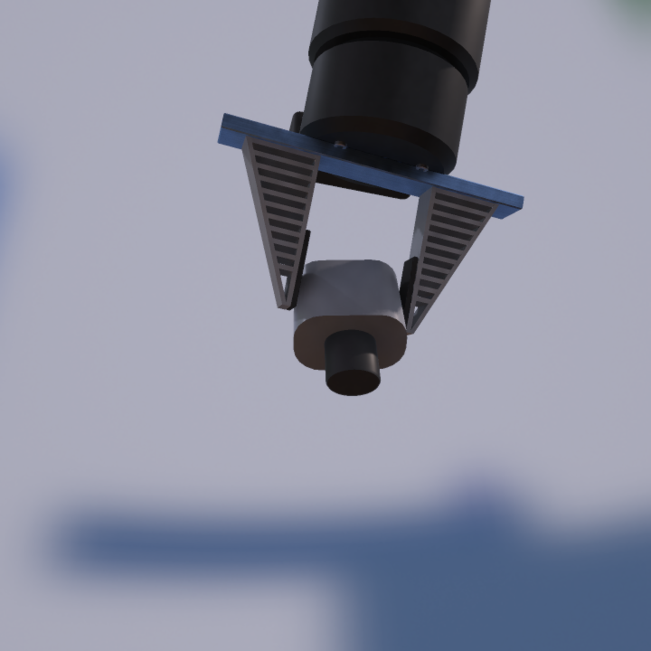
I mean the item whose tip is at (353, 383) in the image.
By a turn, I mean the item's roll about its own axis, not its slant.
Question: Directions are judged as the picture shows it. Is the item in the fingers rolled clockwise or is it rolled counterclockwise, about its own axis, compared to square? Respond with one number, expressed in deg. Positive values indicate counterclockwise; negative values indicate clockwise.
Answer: 17
